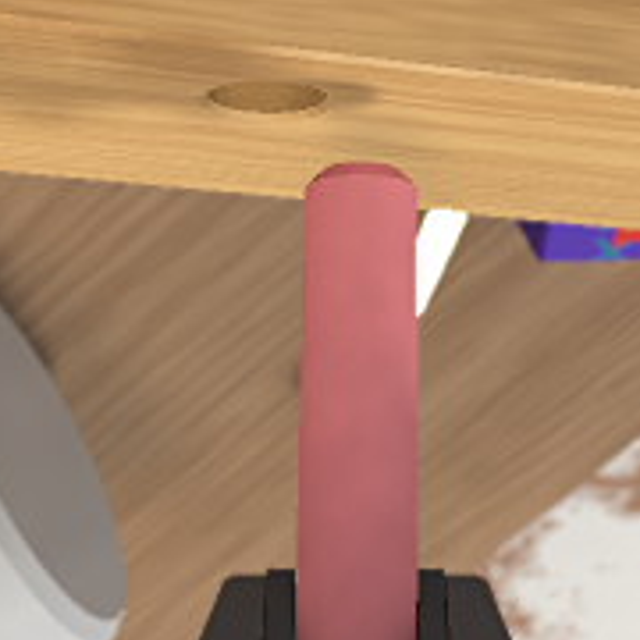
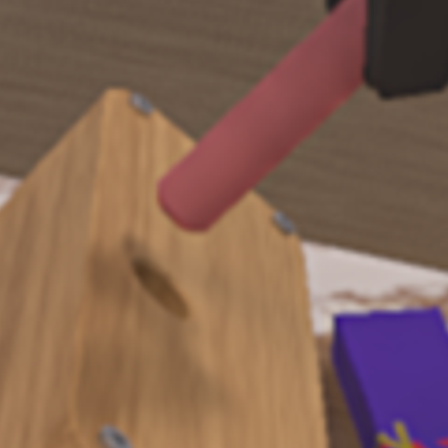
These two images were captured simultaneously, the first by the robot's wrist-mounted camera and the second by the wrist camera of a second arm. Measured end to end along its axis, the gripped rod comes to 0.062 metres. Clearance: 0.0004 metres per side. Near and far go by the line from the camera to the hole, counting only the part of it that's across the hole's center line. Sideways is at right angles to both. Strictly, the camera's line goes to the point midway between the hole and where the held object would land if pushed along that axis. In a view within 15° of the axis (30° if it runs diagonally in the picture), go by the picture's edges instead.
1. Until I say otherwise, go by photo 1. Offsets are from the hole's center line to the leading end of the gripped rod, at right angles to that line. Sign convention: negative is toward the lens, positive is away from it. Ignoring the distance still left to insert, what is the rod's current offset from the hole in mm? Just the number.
-1
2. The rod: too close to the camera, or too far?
Too close
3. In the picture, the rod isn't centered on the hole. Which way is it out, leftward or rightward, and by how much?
Rightward, 7 mm
